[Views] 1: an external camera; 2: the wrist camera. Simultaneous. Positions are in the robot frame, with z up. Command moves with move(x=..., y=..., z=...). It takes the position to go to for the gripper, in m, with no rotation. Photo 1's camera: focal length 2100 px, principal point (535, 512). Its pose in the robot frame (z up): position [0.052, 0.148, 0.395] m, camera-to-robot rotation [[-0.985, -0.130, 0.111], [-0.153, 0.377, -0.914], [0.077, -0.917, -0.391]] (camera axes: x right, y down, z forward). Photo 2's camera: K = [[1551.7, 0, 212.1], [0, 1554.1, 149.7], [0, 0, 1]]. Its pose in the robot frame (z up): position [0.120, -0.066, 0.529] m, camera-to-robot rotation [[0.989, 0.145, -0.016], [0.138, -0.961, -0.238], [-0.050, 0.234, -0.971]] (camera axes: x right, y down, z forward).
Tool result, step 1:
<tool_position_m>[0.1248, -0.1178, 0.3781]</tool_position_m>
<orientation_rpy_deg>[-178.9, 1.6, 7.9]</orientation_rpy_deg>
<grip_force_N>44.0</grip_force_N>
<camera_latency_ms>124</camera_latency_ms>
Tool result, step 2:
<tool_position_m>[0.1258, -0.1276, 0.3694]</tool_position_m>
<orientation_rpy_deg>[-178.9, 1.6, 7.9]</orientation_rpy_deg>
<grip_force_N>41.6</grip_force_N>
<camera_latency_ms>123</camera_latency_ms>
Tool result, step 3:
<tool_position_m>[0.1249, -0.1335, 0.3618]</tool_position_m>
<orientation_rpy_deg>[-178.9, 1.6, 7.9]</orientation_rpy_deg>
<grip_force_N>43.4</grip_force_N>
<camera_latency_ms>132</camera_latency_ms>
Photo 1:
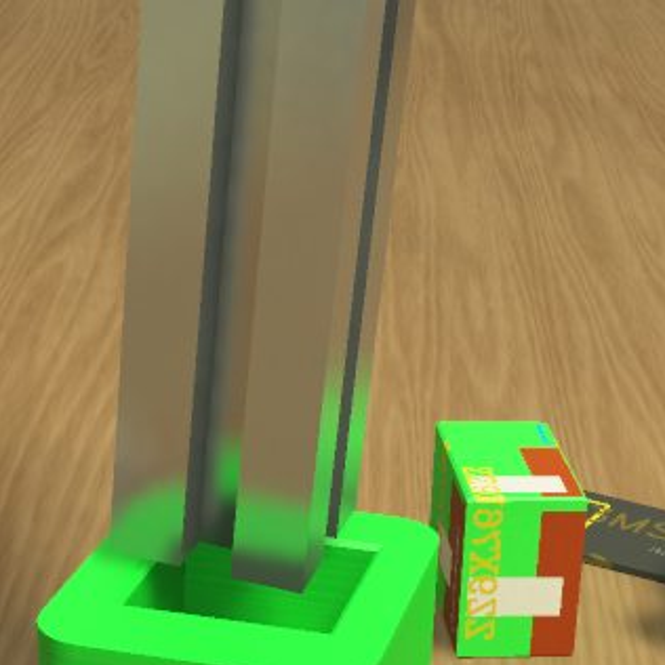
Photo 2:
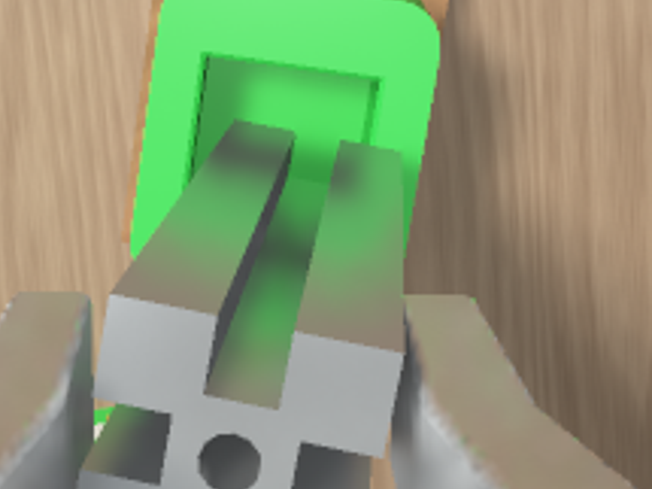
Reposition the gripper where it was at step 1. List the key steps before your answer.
Now at [0.1249, -0.1335, 0.3618]
Move by [-0.0001, 0.0157, 0.0163]
x: 0.1249 - 0.0001 = 0.1248
y: -0.1335 + 0.0157 = -0.1178
z: 0.3618 + 0.0163 = 0.3781
Final answer: move(x=0.1248, y=-0.1178, z=0.3781)
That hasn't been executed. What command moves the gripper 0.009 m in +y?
move(x=0.1249, y=-0.1245, z=0.3618)
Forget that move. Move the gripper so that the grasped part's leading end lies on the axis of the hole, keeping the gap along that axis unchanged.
move(x=0.1192, y=-0.1233, z=0.3618)
